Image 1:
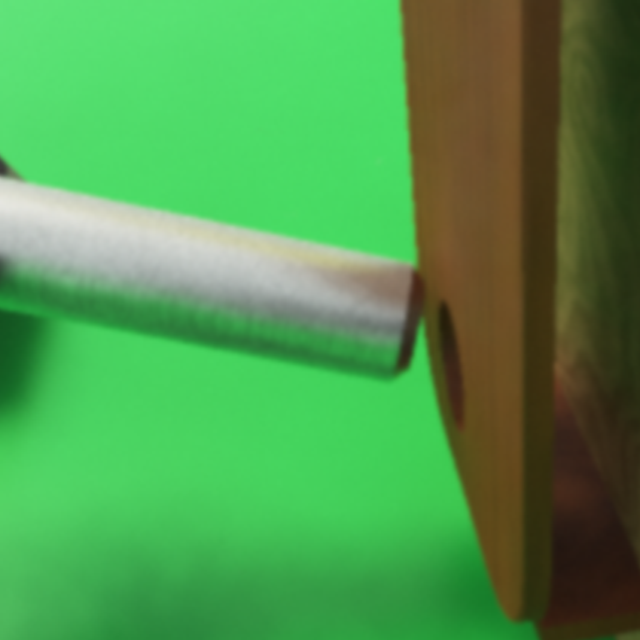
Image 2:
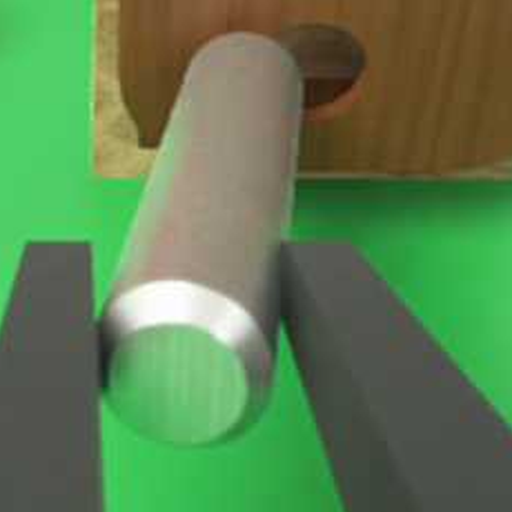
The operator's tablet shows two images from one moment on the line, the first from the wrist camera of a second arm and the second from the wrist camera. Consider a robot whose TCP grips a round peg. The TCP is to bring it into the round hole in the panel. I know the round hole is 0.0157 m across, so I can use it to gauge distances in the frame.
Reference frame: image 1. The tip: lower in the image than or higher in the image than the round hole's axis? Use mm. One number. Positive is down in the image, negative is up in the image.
-5.2
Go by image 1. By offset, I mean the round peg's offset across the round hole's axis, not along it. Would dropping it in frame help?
Yes
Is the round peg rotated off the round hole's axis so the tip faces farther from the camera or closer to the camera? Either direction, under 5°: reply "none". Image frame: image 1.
none
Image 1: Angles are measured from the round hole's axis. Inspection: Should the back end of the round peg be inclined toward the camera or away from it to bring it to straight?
The back end should be inclined 2° toward the camera.
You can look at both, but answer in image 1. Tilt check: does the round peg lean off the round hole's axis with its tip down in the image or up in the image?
Down
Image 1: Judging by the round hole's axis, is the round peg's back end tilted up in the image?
Yes
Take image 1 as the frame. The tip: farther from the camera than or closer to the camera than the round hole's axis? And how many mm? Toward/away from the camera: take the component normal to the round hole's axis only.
Farther, 6.9 mm
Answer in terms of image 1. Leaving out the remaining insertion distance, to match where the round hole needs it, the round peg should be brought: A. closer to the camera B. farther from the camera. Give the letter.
A
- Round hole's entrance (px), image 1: (451, 366)
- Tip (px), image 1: (416, 327)
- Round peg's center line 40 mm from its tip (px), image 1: (80, 259)
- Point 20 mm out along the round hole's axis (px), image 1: (280, 390)
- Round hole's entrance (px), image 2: (308, 74)
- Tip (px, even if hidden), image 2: (245, 82)
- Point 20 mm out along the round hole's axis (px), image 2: (337, 173)
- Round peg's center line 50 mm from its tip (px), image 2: (201, 275)
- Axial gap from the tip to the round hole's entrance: 2.6 mm
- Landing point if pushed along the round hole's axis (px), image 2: (242, 70)
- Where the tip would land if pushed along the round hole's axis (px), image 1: (438, 324)
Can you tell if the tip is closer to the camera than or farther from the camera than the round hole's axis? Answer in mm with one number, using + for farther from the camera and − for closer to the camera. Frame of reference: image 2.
-2.9
